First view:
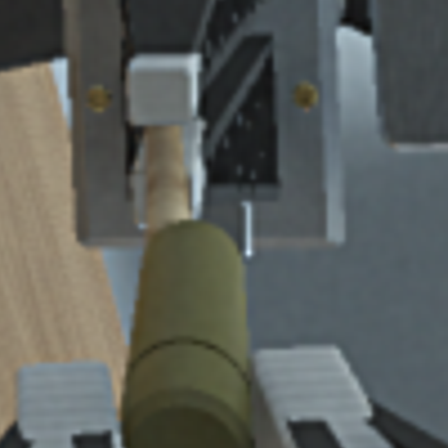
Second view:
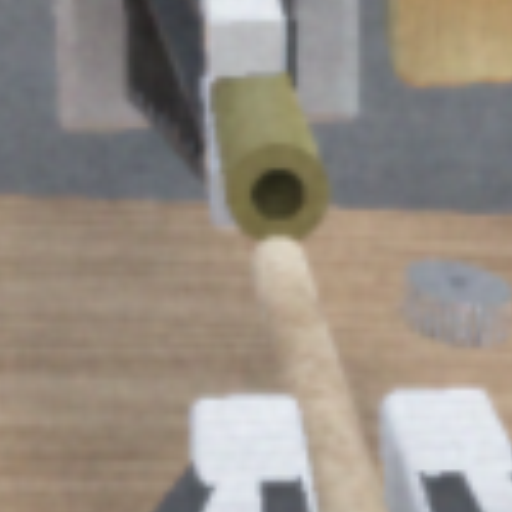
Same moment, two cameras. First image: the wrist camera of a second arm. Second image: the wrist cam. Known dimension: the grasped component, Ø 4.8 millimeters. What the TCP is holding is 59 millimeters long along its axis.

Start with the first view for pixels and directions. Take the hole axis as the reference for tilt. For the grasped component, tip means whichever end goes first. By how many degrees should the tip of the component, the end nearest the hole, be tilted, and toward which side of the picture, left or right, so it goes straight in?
3° to the left
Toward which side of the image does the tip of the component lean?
Right
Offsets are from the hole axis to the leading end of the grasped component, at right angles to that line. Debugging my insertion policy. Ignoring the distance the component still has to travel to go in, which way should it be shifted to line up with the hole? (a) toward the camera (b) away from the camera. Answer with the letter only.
a
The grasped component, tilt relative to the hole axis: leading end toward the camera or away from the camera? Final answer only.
away
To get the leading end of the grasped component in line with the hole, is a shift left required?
no
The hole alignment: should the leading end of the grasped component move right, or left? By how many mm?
2.4 mm right
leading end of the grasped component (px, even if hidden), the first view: (169, 244)
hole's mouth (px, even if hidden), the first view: (192, 269)
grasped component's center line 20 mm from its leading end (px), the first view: (165, 180)
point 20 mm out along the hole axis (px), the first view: (194, 203)
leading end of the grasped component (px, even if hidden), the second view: (276, 260)
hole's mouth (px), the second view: (278, 194)
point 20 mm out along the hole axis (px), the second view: (300, 275)
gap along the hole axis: 10.0 mm
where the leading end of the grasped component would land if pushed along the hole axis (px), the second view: (267, 221)
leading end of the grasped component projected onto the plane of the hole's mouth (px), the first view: (165, 281)
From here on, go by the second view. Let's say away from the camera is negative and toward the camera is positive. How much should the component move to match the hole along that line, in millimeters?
+2.2 mm
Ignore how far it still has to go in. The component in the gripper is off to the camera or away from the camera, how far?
Away from the camera, 2.2 mm.
